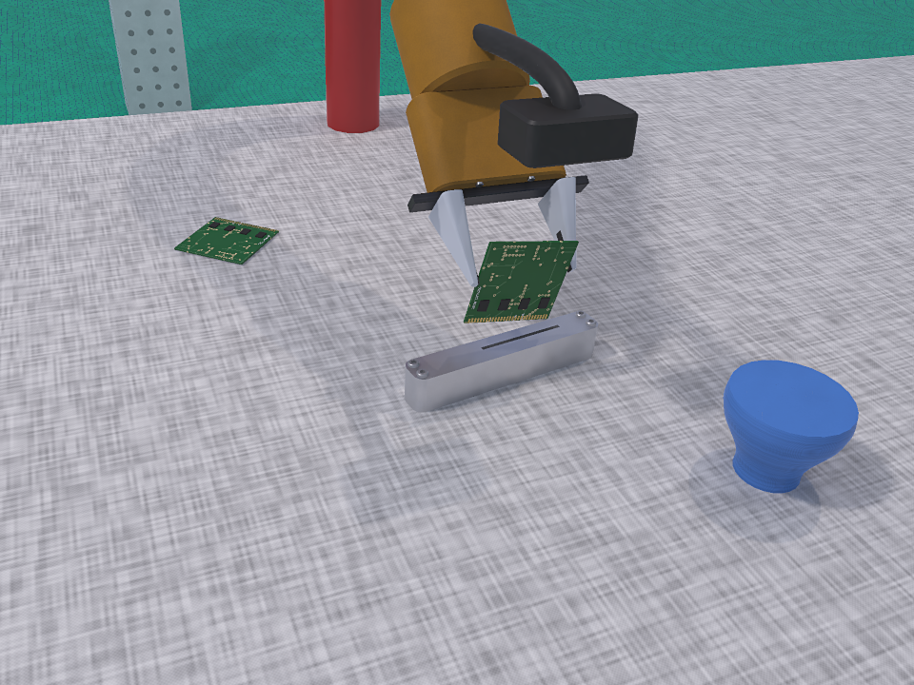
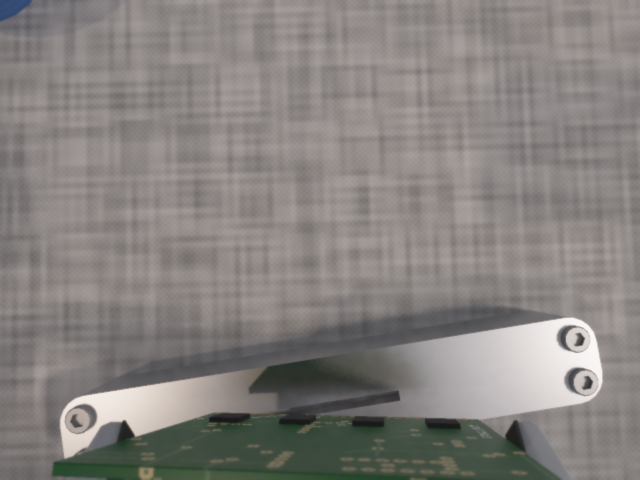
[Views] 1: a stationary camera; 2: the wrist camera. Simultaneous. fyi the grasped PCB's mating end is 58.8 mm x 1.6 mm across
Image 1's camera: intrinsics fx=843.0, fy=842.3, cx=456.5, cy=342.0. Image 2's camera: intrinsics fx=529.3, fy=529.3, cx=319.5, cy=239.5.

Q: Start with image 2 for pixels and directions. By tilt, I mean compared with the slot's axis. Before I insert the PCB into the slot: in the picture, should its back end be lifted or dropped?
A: Dropped

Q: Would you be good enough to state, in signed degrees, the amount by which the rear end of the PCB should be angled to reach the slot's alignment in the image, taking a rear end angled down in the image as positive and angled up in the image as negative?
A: +9°

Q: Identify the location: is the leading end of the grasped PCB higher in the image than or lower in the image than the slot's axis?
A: higher

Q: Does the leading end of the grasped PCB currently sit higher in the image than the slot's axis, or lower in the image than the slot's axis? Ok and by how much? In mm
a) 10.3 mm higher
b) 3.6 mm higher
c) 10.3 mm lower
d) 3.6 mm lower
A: b

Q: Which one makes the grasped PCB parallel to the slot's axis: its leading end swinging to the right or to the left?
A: left

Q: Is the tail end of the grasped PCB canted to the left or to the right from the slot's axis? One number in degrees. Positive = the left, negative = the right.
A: 8

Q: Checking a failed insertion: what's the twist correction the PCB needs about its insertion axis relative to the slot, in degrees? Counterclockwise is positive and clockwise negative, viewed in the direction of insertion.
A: 9°

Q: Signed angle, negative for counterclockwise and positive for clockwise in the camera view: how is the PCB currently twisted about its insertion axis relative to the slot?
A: 9°

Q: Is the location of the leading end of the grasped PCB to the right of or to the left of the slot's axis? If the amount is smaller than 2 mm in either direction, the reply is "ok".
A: right

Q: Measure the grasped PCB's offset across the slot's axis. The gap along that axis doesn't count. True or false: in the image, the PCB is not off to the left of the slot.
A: True
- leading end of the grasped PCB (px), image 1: [506, 320]
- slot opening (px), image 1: [521, 336]
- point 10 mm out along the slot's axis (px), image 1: [523, 323]
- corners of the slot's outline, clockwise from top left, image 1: [481, 347], [557, 324], [560, 326], [483, 349]
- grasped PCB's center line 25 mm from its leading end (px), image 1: [517, 289]
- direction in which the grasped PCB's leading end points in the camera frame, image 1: [-0.24, 0.74, 0.63]
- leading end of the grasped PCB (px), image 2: [341, 419]
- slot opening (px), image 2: [283, 414]
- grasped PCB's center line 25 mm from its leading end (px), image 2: [328, 435]
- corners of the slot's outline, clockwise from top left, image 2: [166, 427], [398, 390], [400, 400], [168, 438]
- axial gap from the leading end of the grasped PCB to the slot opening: 17.4 mm
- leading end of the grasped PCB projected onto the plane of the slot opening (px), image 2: [339, 400]
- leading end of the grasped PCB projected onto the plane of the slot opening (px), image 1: [503, 343]

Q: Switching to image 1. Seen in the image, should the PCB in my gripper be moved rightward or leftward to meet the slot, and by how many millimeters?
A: Rightward, 10.7 mm

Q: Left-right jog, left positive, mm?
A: -10.7 mm
